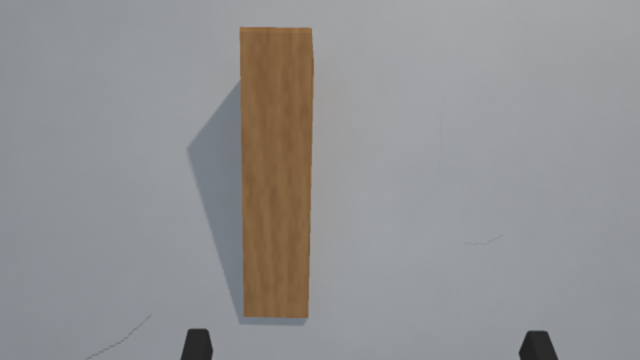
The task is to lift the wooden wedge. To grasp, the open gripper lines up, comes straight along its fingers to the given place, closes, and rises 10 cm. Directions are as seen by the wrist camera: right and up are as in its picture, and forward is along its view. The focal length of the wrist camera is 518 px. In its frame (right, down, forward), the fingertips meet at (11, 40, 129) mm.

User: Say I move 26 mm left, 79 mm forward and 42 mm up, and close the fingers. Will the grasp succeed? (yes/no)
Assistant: yes
